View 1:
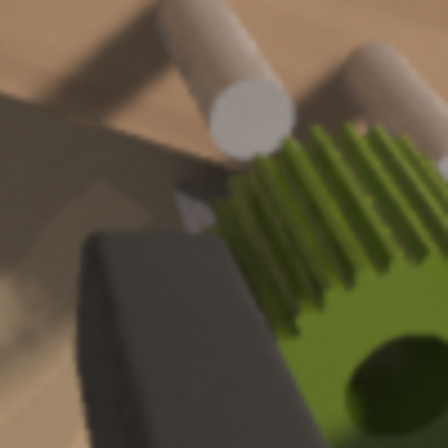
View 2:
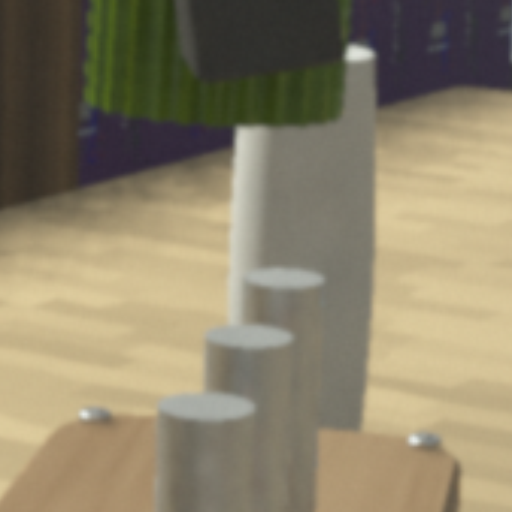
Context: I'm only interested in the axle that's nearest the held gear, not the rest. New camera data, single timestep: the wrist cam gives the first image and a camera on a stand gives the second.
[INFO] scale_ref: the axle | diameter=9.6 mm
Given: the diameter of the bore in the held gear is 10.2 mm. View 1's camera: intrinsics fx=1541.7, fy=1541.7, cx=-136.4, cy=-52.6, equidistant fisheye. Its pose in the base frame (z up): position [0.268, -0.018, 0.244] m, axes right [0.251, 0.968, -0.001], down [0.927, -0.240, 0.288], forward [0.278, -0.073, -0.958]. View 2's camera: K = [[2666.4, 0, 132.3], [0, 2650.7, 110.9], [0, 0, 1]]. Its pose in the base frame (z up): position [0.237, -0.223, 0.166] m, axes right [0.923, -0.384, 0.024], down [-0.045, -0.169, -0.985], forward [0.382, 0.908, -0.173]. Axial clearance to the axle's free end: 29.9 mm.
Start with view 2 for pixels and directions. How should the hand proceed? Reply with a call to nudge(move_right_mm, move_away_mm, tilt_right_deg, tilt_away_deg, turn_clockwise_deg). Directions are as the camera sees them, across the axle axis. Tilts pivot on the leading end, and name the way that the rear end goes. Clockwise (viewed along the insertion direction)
nudge(0.1, -0.1, -2, -1, 0)
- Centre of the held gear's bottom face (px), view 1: [326, 244]
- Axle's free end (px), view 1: [252, 119]
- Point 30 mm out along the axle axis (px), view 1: [325, 246]
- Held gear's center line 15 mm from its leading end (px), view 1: [375, 332]
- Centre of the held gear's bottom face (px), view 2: [213, 107]
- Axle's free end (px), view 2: [206, 405]
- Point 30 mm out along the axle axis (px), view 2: [215, 106]
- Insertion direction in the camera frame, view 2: [-0.02, 0.98, 0.17]
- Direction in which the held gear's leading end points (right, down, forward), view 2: [-0.06, 0.99, 0.15]
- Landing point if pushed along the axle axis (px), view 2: [204, 405]
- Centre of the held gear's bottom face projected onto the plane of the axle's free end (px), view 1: [252, 118]
